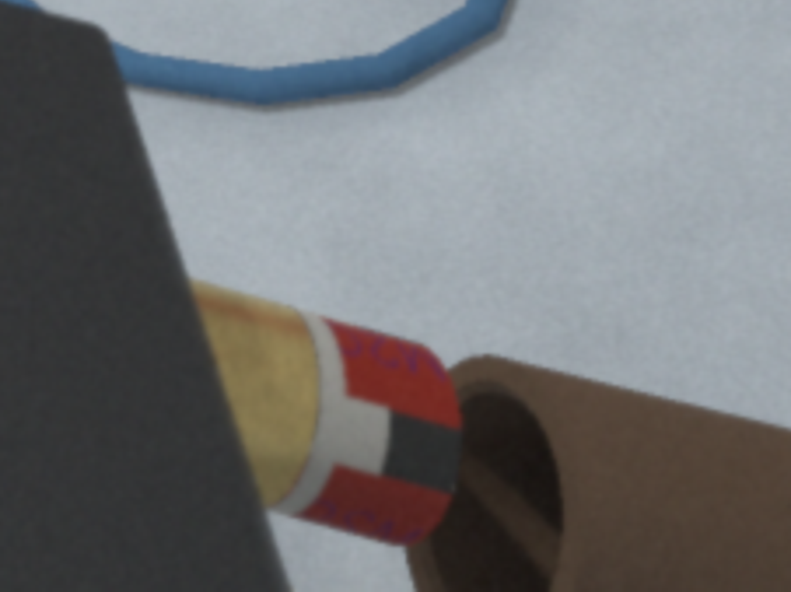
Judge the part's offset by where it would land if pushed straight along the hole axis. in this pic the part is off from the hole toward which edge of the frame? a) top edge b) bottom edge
a
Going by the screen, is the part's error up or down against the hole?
The error is up on the screen.
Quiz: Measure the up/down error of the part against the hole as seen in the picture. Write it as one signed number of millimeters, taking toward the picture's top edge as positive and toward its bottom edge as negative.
+3.0 mm
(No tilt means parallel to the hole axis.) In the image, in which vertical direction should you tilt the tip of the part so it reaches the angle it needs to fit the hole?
Up
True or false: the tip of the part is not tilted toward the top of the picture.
True
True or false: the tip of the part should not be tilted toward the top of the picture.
False
